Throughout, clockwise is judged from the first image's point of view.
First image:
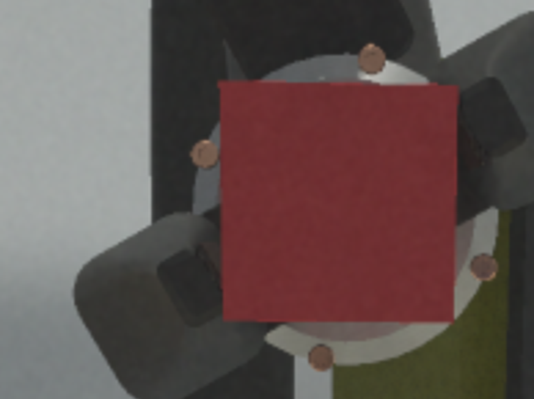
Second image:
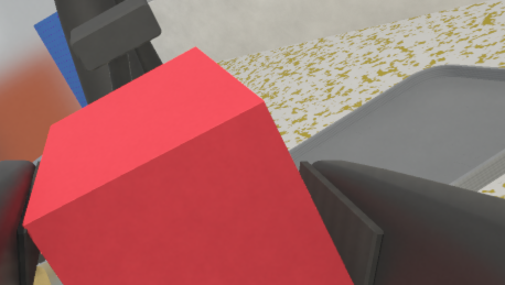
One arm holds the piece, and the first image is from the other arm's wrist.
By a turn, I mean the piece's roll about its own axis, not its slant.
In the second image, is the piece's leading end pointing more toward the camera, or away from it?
Away

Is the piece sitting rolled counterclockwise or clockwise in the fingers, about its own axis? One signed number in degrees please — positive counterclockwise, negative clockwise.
-30
